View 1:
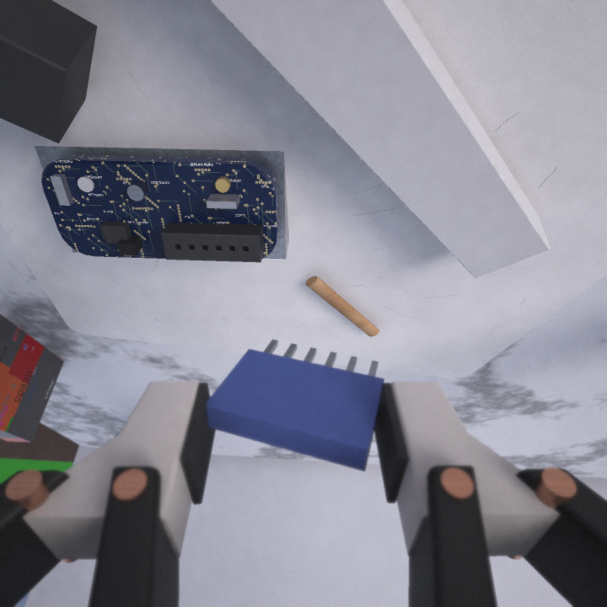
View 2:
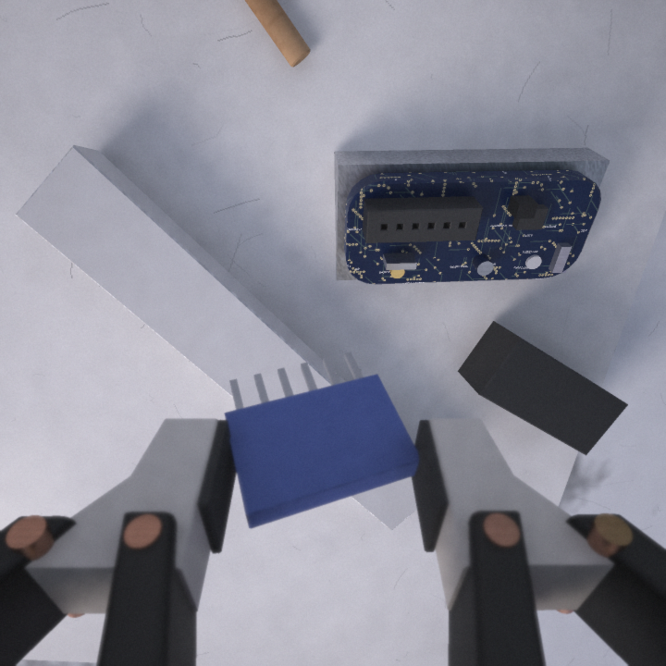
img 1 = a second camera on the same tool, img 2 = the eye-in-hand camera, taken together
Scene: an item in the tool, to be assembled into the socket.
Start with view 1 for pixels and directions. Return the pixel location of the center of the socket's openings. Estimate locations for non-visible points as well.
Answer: (211, 248)
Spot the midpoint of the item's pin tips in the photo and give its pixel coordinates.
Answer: (323, 352)
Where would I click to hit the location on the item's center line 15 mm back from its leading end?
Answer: (305, 389)
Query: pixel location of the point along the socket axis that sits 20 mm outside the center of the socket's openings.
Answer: (197, 276)
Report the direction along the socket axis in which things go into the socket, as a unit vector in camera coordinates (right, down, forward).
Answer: [0.05, -0.58, 0.82]
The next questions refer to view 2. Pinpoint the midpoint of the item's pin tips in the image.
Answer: (292, 367)
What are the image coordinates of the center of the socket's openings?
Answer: (423, 226)
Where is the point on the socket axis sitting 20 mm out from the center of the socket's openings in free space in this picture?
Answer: (440, 257)
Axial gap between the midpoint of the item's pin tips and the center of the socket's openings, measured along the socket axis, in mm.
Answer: 59.1 mm
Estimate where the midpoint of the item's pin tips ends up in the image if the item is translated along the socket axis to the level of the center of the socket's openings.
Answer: (291, 239)
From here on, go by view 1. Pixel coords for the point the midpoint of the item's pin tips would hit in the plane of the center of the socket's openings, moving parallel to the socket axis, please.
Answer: (325, 243)
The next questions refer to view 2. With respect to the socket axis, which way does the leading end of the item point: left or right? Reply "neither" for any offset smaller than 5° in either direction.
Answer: left
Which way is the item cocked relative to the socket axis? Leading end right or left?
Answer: left
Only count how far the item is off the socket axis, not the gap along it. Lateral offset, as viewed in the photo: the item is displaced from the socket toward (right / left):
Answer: Left
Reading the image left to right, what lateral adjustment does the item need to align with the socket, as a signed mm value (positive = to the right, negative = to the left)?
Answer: +41.7 mm
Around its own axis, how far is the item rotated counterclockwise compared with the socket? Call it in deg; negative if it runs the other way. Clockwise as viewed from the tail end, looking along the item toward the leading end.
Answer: 0
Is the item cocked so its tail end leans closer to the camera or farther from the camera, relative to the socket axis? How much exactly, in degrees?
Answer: 12° farther
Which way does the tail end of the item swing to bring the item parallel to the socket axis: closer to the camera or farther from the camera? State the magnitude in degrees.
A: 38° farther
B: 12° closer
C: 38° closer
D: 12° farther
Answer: B
